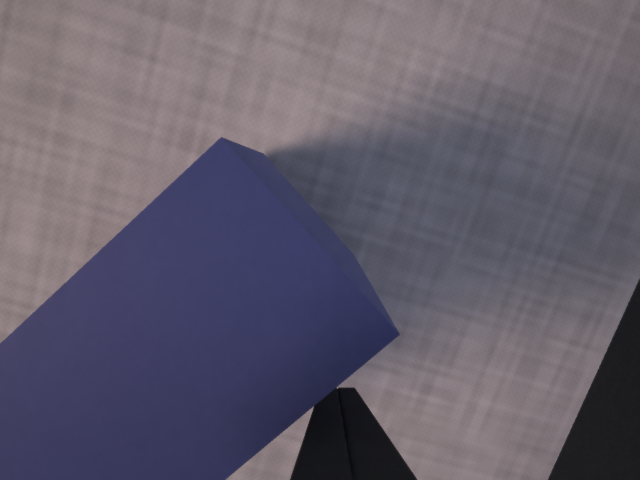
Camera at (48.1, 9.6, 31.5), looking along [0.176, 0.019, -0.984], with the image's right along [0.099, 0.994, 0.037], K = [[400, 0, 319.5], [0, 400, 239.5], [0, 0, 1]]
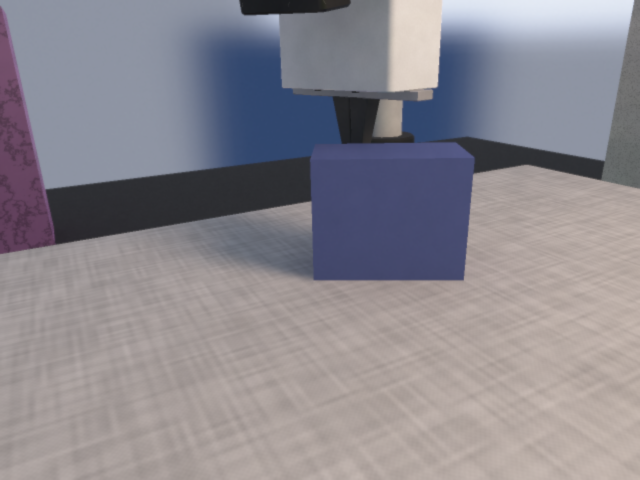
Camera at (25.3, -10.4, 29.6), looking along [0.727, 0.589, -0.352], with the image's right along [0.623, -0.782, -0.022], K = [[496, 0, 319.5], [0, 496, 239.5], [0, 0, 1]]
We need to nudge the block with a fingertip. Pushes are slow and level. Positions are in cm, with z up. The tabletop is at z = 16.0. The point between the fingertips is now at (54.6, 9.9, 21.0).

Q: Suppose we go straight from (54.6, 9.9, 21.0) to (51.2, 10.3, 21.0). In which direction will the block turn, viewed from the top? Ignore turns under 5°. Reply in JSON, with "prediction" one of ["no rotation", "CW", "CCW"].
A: {"prediction": "CCW"}
